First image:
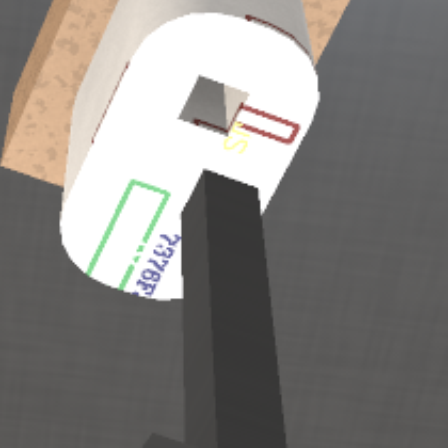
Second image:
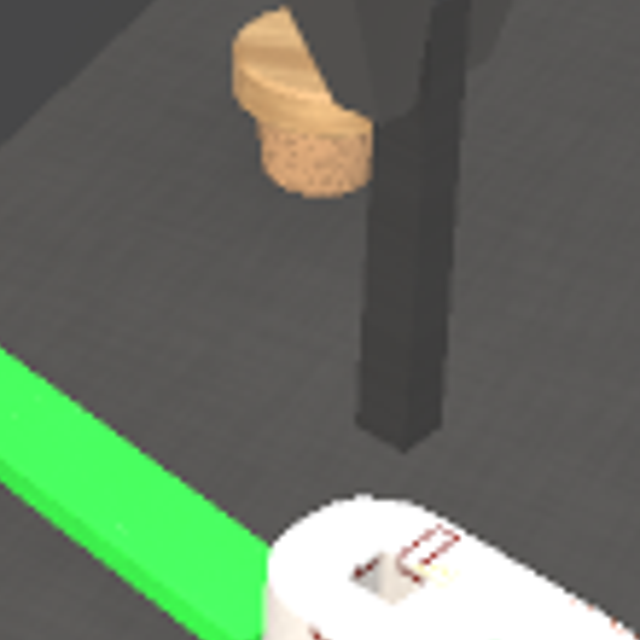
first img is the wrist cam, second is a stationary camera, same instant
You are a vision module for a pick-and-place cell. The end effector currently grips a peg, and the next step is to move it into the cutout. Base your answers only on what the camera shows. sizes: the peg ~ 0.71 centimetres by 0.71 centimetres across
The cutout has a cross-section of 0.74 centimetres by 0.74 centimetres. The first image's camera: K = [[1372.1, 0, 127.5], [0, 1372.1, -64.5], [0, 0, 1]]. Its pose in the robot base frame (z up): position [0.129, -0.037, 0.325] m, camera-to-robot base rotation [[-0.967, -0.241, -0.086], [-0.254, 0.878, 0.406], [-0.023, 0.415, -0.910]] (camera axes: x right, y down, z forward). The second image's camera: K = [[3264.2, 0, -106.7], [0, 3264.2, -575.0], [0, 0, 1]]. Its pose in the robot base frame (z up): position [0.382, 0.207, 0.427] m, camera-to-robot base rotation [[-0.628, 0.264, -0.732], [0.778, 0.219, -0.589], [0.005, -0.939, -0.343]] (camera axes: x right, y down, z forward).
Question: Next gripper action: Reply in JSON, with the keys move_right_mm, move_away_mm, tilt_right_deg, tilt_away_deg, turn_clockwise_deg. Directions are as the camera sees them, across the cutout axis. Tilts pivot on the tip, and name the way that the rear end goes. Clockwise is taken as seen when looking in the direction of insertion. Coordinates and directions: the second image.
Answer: {"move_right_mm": 0.0, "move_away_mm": 0.1, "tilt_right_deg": 0, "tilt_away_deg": 0, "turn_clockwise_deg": 0}

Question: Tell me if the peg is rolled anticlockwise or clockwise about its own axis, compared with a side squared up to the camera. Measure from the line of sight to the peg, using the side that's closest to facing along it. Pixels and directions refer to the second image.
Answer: Clockwise
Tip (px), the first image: (219, 199)
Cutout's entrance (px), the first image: (213, 106)
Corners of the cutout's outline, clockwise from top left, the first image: (199, 74), (250, 93), (228, 136), (177, 118)
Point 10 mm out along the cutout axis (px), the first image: (216, 147)
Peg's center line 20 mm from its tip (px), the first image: (226, 308)
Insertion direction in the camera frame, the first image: [0.02, -0.41, 0.91]
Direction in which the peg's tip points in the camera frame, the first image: [0.02, -0.41, 0.91]
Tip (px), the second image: (398, 428)
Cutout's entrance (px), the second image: (388, 577)
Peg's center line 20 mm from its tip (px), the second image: (407, 283)
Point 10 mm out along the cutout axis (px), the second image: (393, 508)
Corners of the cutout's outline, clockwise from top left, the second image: (344, 576), (382, 548), (432, 578), (393, 607)
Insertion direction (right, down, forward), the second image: [-0.01, 0.94, 0.34]
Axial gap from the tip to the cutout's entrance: 21.3 mm
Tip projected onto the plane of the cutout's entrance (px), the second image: (388, 577)
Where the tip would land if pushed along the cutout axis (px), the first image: (213, 106)
